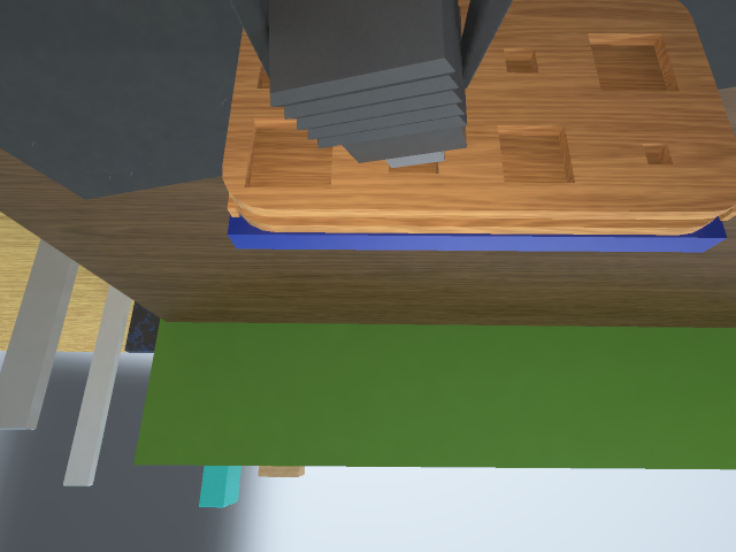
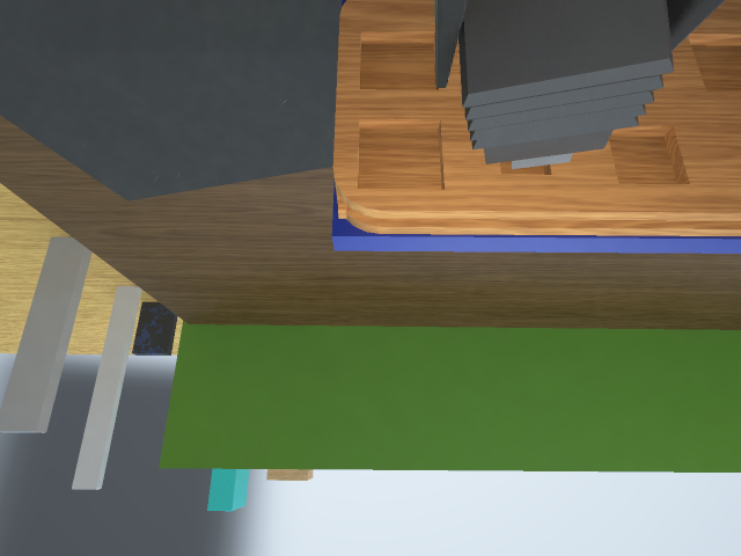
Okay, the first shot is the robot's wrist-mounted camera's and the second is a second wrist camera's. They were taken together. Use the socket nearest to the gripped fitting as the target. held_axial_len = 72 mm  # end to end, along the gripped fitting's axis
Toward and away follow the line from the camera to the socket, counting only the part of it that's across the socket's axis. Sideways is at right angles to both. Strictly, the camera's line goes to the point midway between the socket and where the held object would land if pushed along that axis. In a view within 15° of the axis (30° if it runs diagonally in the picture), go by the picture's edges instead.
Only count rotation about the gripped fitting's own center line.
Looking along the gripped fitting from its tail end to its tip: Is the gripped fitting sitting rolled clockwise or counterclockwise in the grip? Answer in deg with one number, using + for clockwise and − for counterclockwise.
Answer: -2
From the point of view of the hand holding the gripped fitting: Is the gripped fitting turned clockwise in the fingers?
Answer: no
